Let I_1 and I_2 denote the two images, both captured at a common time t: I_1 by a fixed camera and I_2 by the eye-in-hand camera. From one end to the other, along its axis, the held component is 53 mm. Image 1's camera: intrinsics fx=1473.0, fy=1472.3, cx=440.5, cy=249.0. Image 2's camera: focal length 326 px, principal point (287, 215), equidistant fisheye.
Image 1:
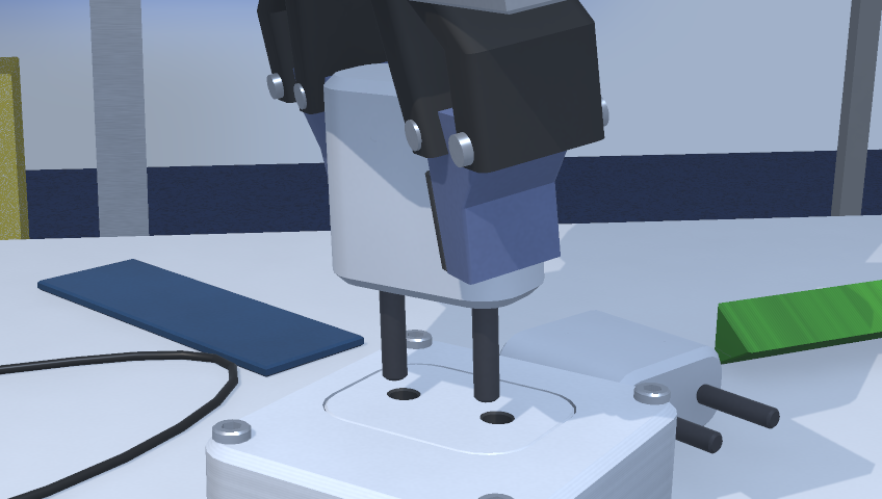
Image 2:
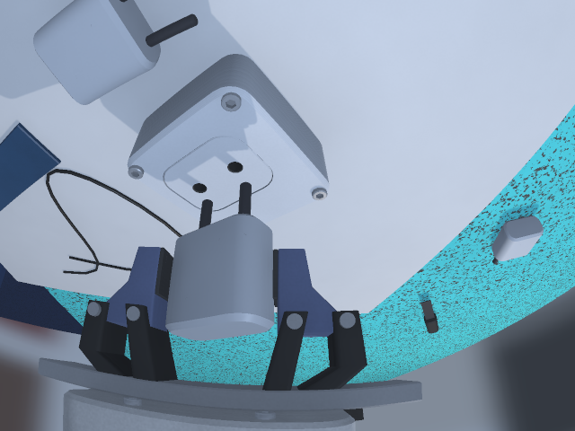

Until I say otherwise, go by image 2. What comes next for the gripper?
Tilt the held component's back end 3° to the near side, pivoting on its tip. Roll it 3° counterclockwise, as seen from its back end. Move the held component 4 mm left and 3 mm to the near side. Then guide it straight in.
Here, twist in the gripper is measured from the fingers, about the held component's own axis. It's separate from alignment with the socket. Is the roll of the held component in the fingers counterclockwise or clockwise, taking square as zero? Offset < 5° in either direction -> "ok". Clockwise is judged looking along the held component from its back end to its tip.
counterclockwise
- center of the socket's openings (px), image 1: (449, 405)
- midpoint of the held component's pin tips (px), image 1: (440, 387)
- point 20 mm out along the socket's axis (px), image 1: (452, 295)
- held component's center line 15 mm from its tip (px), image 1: (437, 303)
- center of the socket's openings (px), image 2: (216, 178)
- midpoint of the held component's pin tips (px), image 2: (226, 193)
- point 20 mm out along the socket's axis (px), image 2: (212, 219)
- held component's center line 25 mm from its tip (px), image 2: (221, 251)
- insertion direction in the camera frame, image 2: [-0.05, -0.80, 0.60]
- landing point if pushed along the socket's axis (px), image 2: (226, 183)
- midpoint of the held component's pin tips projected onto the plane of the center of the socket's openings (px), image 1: (439, 415)
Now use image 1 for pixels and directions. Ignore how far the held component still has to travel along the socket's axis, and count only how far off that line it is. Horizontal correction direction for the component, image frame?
right
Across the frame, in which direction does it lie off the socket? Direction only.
left
